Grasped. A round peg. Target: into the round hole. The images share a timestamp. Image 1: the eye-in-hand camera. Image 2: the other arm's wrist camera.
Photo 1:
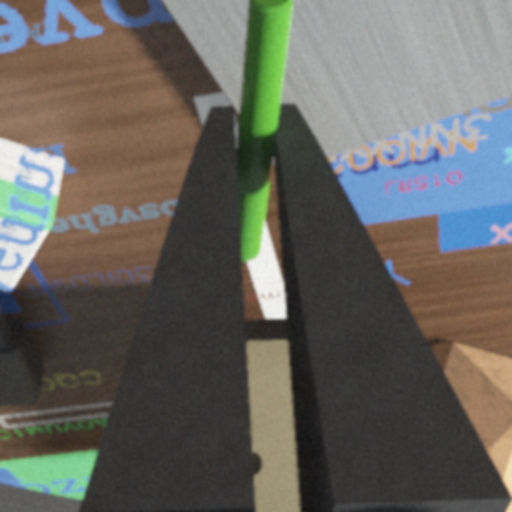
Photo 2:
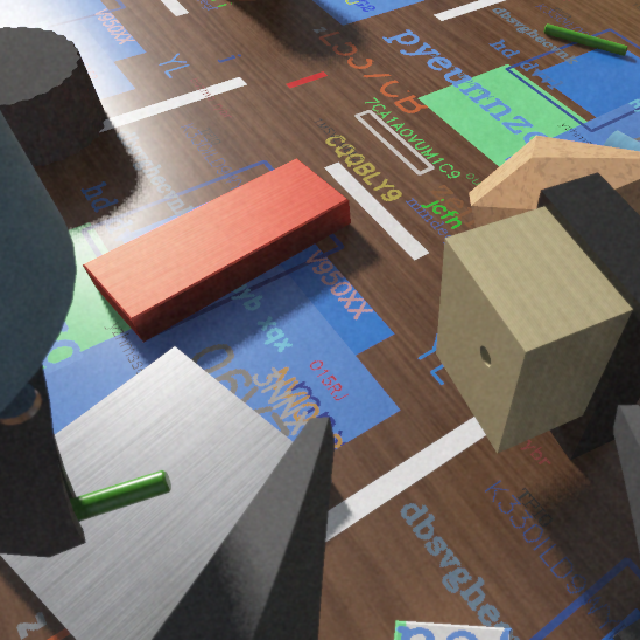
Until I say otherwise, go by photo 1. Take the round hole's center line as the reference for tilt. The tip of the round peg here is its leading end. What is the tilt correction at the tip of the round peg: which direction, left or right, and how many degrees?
Right, 5°
